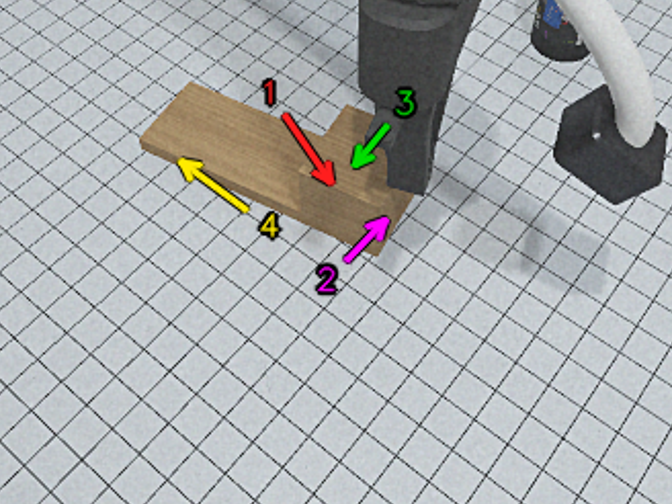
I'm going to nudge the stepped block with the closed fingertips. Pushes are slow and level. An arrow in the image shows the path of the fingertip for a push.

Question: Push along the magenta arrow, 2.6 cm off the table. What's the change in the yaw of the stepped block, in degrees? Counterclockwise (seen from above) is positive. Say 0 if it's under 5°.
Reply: 11
